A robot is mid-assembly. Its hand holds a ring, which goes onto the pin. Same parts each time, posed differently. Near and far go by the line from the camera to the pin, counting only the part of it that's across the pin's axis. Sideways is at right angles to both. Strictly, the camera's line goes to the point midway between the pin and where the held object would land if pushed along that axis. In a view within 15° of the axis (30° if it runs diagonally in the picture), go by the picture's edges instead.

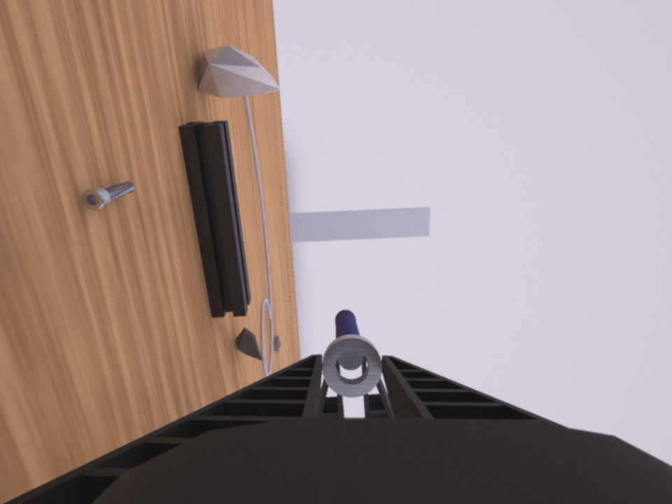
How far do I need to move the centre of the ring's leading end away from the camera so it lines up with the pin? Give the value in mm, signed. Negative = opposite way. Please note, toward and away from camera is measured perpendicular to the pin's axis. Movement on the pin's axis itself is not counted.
0
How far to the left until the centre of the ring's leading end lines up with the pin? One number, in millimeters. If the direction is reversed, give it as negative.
0
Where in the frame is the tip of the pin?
(350, 357)
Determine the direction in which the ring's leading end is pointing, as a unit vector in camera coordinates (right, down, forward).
[0.00, -0.03, 1.00]

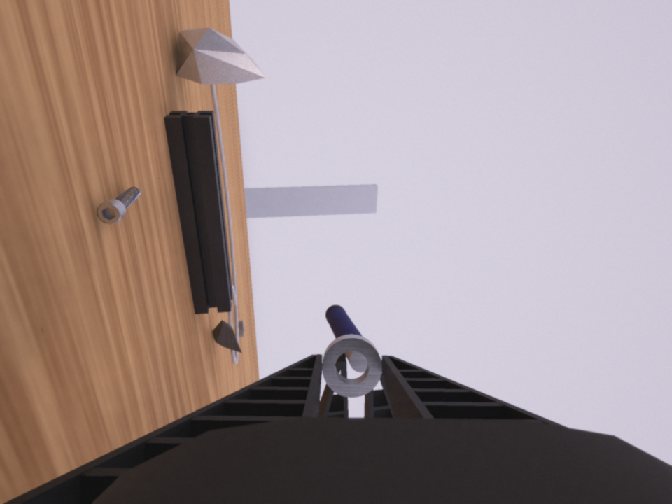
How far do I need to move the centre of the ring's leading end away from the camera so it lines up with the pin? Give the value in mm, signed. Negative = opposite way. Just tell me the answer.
+5
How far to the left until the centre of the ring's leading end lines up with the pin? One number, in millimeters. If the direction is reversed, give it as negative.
-4
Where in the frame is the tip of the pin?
(361, 360)
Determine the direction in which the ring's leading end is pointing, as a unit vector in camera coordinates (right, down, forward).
[0.00, -0.03, 1.00]

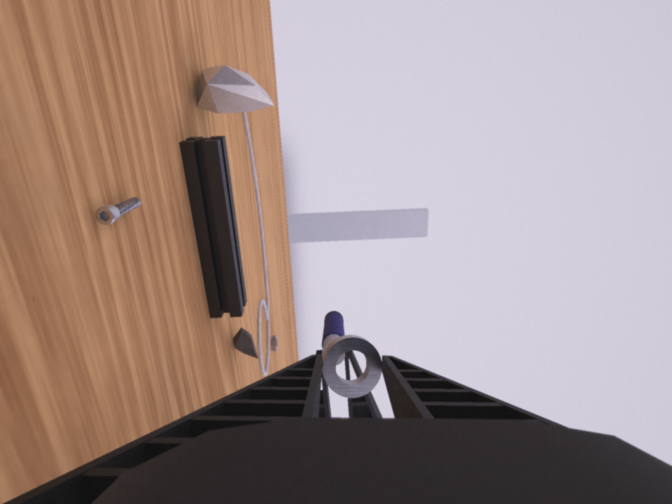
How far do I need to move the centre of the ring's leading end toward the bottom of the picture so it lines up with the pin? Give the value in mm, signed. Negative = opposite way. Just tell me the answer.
+3
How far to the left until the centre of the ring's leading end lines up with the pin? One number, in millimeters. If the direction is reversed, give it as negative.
+6
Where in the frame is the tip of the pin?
(333, 354)
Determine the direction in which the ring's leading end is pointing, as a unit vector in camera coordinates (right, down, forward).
[-0.11, 0.04, 0.99]

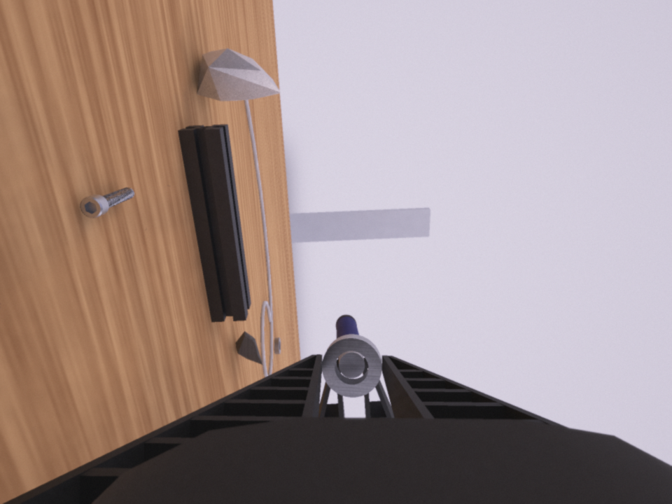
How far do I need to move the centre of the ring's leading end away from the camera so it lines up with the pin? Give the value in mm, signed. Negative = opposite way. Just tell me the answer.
+2
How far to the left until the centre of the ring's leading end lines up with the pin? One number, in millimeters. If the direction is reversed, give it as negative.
0
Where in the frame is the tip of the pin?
(351, 365)
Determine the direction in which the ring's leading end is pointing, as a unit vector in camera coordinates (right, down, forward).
[0.10, -0.03, 0.99]

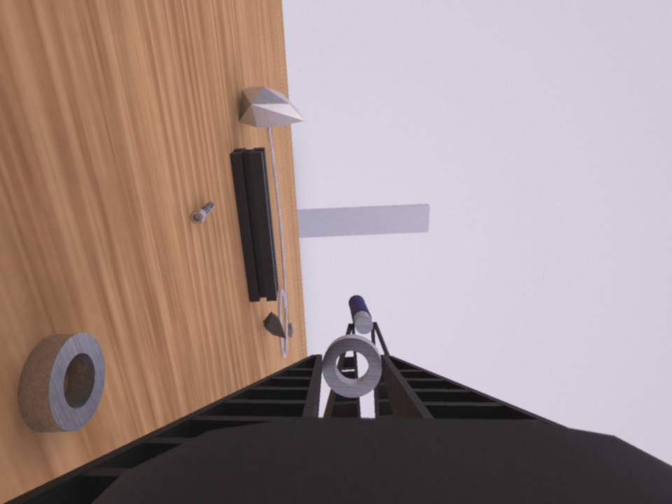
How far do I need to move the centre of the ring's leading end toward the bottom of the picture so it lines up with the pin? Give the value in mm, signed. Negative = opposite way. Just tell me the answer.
+2
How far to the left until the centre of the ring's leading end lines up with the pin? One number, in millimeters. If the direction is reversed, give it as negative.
-9
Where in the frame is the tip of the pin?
(364, 325)
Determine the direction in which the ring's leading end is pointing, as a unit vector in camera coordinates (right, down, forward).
[0.09, -0.03, 1.00]
